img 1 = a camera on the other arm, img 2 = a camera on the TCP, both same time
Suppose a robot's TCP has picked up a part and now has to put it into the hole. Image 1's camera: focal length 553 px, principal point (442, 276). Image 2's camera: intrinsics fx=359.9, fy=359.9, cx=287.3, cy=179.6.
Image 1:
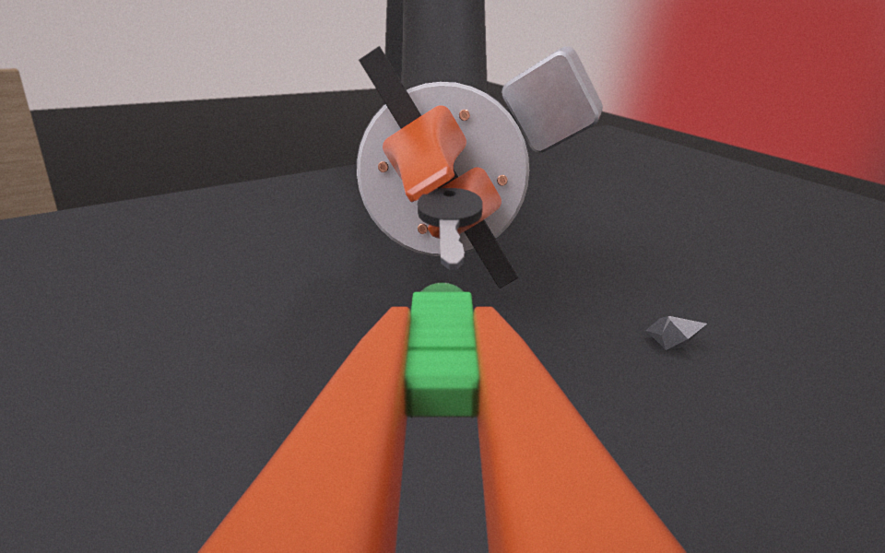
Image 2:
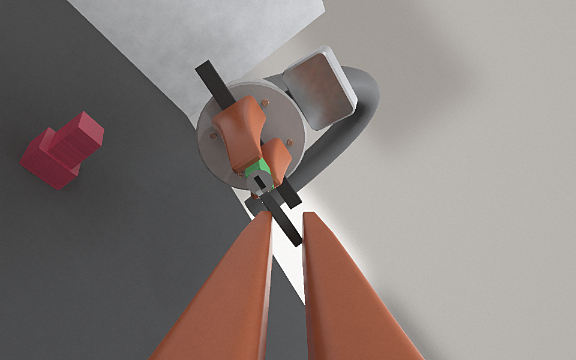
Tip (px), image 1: (453, 266)
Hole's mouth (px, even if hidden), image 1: (442, 308)
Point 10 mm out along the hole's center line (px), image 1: (442, 289)
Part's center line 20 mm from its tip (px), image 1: (451, 226)
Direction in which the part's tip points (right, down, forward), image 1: [0.01, 0.58, -0.81]
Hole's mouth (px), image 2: (259, 182)
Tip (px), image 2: (259, 194)
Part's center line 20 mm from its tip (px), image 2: (272, 208)
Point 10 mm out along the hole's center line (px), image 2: (260, 189)
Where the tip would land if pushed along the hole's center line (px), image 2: (257, 177)
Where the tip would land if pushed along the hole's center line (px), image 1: (454, 306)

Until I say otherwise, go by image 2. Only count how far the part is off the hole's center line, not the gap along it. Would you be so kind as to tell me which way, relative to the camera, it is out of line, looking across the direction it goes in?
Toward the camera

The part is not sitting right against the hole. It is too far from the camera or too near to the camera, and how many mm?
Too near to the camera, by 2.8 mm.

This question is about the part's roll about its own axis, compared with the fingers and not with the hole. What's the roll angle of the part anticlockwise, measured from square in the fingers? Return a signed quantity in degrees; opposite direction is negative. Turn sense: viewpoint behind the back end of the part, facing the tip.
33

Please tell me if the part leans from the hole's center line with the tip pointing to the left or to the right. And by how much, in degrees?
Left, 11°

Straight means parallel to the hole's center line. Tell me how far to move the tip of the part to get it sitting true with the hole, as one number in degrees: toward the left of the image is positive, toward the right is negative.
-11°

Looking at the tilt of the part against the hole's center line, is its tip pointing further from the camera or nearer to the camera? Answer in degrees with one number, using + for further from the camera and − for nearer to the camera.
5

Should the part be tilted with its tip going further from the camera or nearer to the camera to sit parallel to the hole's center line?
Nearer

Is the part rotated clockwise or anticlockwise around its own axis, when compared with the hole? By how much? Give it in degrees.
0°

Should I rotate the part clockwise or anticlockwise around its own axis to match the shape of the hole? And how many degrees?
0°

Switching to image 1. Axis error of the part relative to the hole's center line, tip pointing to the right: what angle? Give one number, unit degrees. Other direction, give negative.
0

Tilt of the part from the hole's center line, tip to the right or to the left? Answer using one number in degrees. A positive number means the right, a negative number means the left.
0

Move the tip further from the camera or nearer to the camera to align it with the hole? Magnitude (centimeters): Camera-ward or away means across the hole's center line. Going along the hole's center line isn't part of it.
Further, 0.05 cm
